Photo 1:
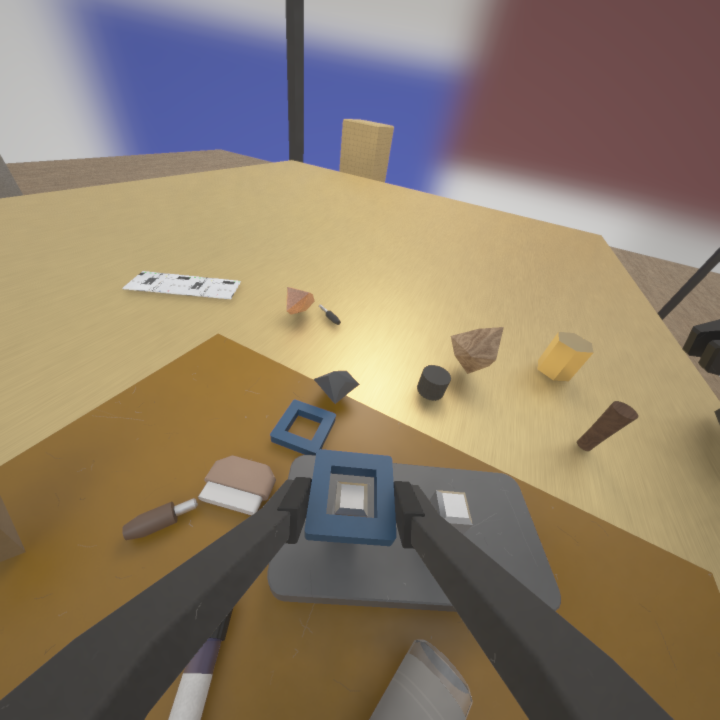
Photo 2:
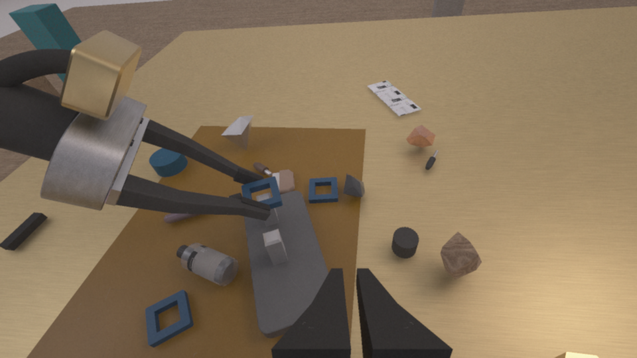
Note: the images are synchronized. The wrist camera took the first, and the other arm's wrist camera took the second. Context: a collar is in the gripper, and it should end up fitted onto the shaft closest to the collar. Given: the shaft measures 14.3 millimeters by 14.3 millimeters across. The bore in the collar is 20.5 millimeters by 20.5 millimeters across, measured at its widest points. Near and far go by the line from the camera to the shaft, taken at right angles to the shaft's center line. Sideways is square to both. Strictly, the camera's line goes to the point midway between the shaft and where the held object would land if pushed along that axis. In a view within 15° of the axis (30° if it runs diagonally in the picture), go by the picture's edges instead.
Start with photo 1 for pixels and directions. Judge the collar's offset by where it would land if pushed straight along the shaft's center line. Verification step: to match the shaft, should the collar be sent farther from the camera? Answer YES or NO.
YES
